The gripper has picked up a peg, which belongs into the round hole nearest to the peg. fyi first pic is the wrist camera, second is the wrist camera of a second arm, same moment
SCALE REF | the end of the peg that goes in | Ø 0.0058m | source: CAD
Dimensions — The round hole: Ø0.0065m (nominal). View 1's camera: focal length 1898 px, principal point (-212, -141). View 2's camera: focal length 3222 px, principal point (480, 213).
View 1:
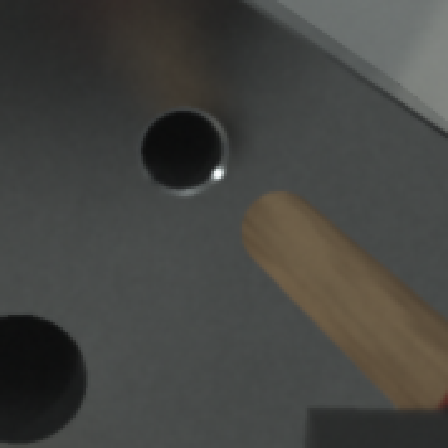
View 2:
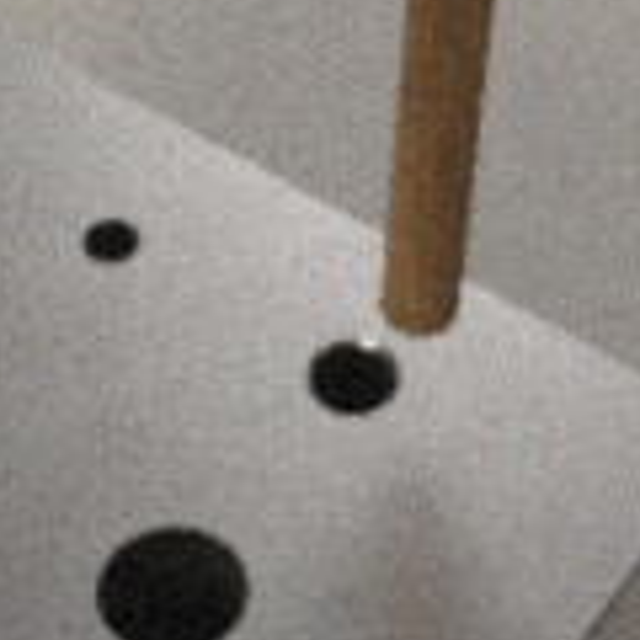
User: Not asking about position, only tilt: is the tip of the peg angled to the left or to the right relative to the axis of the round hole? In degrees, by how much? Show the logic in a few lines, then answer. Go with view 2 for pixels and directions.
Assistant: Tip at (419, 307)
30 mm back along its center line: (448, 18)
If it were straight, that would be at (426, 32)
The difference has a component of 21.9 px to the right
At about 15.3 px/mm, that's 21.9 / 15.3 = 1.4 mm
Its tail end leans asin(1.4 / 30) = 3° that way, so its tip points to the left
=> 3 degrees left

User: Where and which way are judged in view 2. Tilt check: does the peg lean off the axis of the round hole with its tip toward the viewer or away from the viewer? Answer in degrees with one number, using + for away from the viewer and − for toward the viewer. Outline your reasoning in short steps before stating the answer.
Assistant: If it were straight, the peg would be seen about 37° from end-on
It's seen about 39° from end-on
Its tail end leans 39 - 37 = 2° away from the viewer, so its tip points toward the viewer
=> -2

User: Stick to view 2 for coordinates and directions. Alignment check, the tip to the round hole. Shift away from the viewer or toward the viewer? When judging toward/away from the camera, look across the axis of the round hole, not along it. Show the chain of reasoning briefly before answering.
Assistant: View 2: tip at (419, 307), round hole at (353, 376)
View 1: tip at (280, 230), round hole at (183, 151)
Let g be the gap along the axis, d the offset away from view 2's camera, and s the offset to the right in view 2
s ≈ 4.8 mm
In view 2 it looks 5.0 mm out along the axis: 0.58 g + 0.81 d - 0.01 s = 5.0
In view 1 it looks 8.5 mm out along the axis: 0.33 g - 0.76 d + 0.55 s = 8.5
Solving: g = 12.1 mm, d = -2.4 mm
=> away
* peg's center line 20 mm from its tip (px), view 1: (374, 318)
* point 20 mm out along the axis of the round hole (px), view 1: (240, 232)
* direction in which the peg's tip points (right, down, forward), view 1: [-0.04, -0.08, 1.00]
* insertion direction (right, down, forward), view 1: [0.01, -0.13, 0.99]
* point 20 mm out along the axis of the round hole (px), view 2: (353, 212)
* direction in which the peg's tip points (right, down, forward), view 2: [-0.08, 0.65, 0.75]
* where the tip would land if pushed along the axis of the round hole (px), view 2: (416, 403)
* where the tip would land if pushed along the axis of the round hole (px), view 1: (242, 181)
